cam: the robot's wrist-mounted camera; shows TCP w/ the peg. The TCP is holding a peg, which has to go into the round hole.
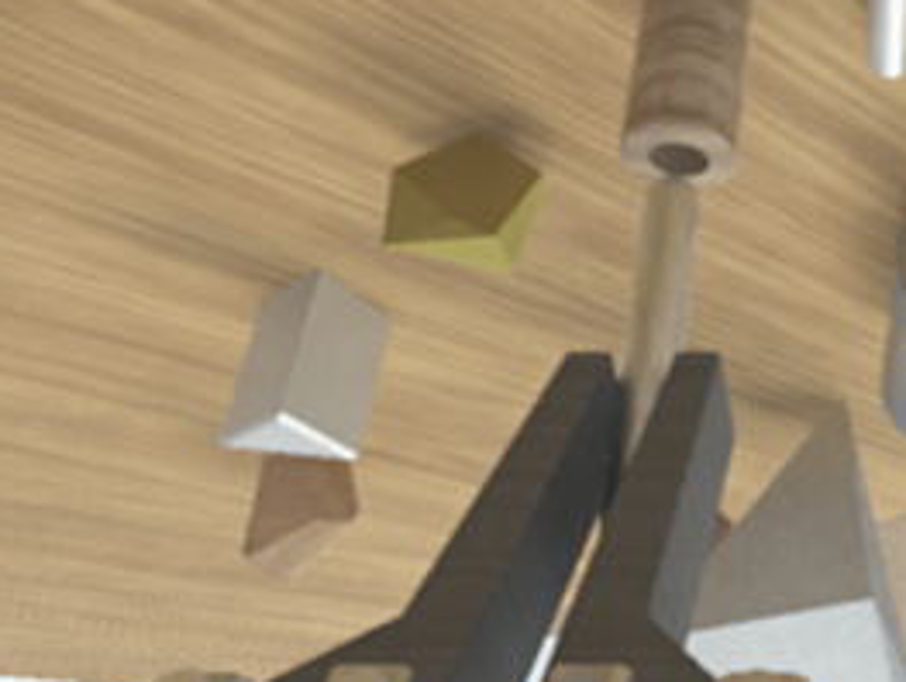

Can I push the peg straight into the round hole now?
Yes. It's lined up and straight, so guide it straight in.

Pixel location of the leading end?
(674, 180)

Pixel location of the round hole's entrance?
(679, 160)

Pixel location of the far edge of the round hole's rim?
(677, 176)

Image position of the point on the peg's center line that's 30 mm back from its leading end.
(649, 382)

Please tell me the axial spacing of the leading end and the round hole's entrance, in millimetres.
3.6 mm

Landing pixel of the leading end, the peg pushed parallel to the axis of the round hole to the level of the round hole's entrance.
(677, 159)

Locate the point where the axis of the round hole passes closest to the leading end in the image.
(676, 182)
